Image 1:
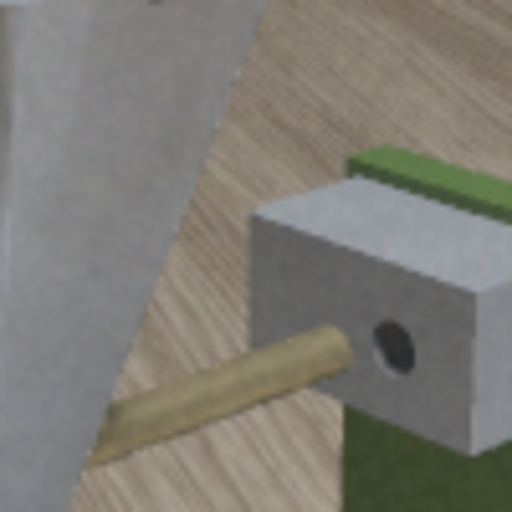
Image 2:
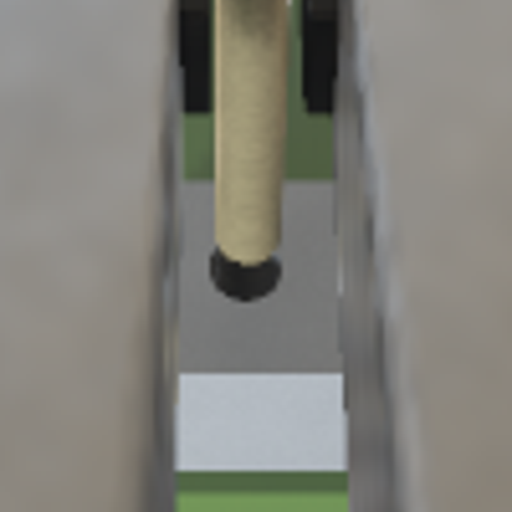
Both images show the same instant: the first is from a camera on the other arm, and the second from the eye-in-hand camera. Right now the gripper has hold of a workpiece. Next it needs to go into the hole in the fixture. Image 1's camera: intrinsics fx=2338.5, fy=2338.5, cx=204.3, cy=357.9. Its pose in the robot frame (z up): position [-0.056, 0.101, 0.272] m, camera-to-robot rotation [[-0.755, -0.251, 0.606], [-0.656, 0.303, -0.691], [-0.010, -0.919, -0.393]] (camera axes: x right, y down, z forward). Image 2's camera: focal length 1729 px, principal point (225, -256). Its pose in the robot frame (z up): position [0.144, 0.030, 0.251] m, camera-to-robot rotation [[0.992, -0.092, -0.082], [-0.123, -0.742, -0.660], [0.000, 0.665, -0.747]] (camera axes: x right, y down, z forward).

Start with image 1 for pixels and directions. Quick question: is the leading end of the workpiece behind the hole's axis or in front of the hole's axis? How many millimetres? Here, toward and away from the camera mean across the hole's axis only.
1.5 mm in front
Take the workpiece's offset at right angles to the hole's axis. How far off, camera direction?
1.5 mm too close to the camera.
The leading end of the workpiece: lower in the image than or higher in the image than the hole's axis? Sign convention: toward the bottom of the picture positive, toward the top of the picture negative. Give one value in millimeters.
-2.9
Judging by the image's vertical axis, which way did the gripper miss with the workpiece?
Up
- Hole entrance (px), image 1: (393, 348)
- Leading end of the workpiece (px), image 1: (332, 349)
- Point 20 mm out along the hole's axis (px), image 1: (291, 388)
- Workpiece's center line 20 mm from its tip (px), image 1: (225, 390)
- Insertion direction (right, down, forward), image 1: [0.74, -0.27, 0.61]
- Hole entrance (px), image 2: (245, 267)
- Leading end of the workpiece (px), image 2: (248, 234)
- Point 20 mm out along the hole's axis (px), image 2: (247, 166)
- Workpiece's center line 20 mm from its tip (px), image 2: (250, 123)
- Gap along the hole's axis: 12.1 mm
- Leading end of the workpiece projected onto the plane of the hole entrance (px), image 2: (247, 293)
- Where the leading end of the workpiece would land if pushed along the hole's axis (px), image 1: (393, 327)
